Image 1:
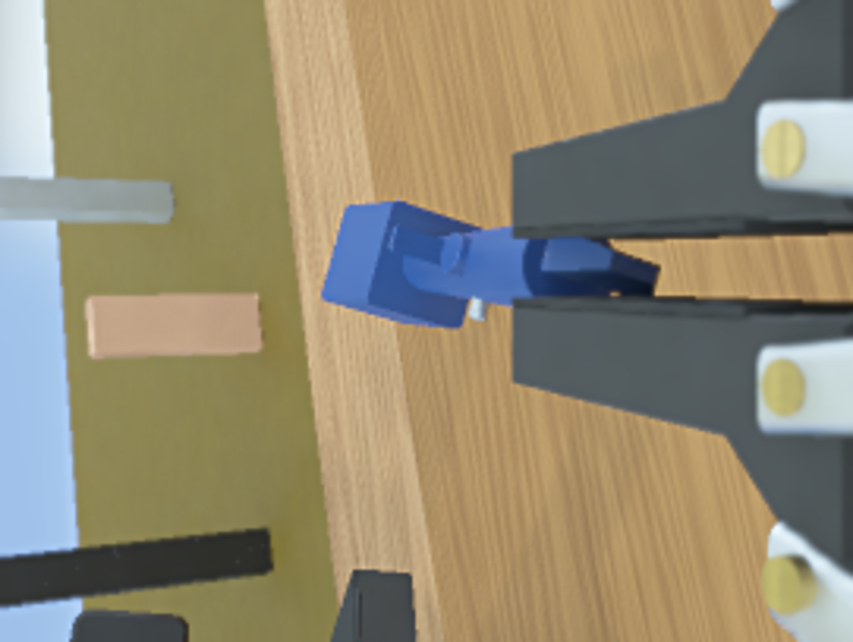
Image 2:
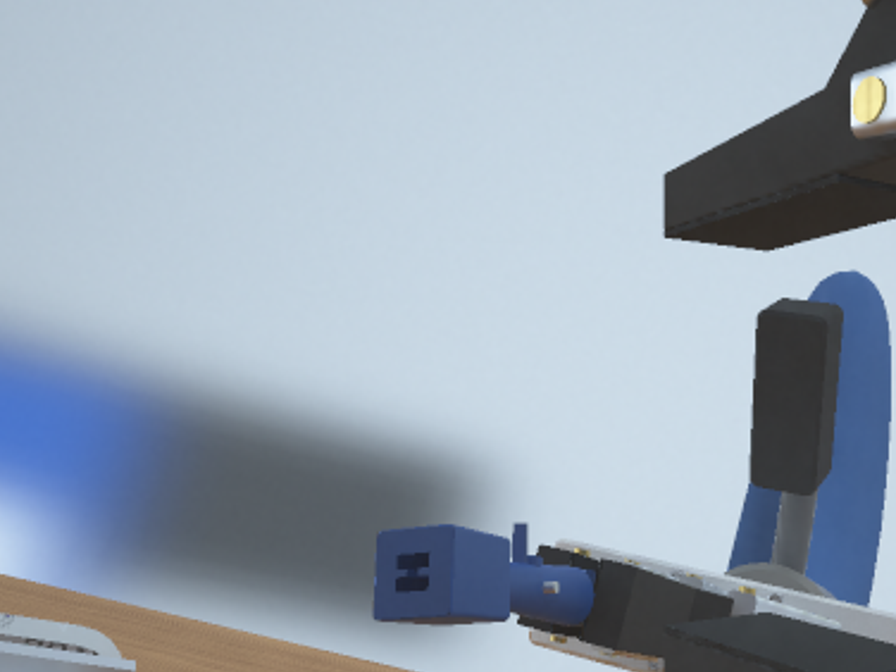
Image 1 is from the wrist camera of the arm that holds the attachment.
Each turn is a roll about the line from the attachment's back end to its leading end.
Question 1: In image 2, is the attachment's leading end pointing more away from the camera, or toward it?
toward
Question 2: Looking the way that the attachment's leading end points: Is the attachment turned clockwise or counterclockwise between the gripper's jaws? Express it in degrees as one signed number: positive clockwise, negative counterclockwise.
16.0
